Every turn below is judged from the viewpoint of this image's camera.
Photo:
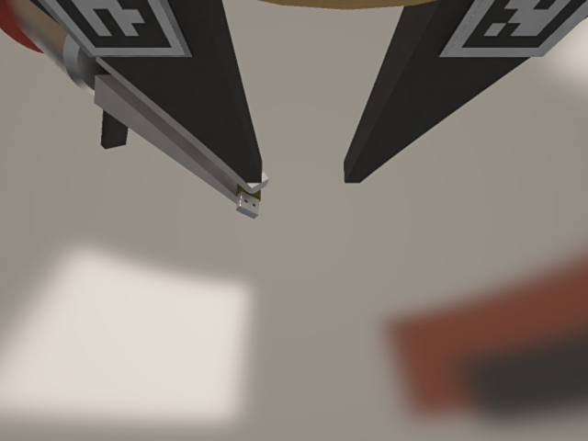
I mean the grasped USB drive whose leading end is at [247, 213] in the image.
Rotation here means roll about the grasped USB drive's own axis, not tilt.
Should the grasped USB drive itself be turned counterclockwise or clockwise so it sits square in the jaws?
Counterclockwise

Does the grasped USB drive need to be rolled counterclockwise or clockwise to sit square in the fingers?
Counterclockwise
